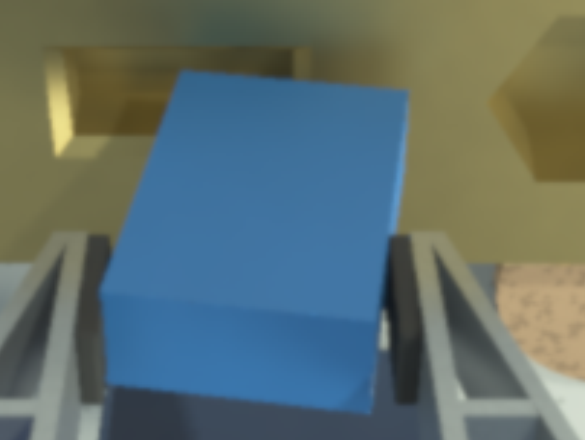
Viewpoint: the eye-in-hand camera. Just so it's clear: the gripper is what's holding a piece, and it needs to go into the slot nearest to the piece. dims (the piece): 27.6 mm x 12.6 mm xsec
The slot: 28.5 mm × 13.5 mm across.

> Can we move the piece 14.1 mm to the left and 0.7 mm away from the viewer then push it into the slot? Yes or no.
No. Swing the piece's back end 8.2 degrees to the right and 4.0 degrees away from the viewer, pivoting on its tip. Then make that move, and guide it straight in.
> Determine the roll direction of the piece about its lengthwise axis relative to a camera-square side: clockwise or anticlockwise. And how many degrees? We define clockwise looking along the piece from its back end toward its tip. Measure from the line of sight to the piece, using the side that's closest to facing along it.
10.5 degrees anticlockwise
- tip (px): (293, 123)
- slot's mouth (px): (179, 103)
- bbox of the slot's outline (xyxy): [60, 59, 294, 145]
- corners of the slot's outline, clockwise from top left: (60, 59), (294, 59), (294, 145), (70, 145)
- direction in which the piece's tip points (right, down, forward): [0.16, -0.58, 0.80]
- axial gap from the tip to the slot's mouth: 4.0 mm
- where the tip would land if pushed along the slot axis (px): (293, 103)
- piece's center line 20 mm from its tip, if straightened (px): (293, 234)
